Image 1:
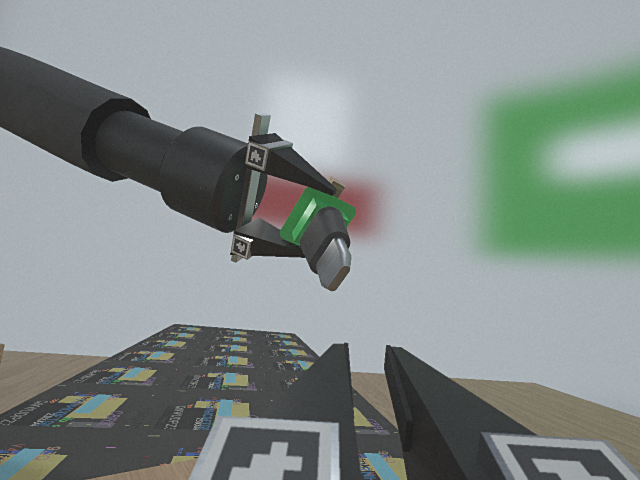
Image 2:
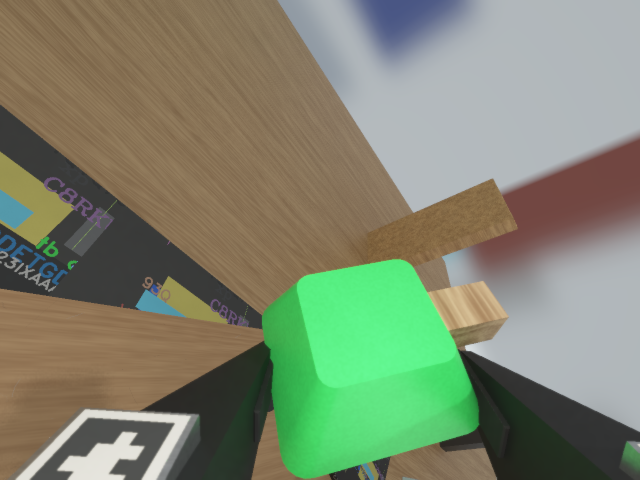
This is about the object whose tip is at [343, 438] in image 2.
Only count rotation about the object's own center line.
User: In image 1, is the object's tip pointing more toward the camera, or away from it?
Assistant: toward
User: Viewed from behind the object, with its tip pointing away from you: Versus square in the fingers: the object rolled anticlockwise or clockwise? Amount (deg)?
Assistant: 17° anticlockwise
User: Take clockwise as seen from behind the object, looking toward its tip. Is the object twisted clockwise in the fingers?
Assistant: no
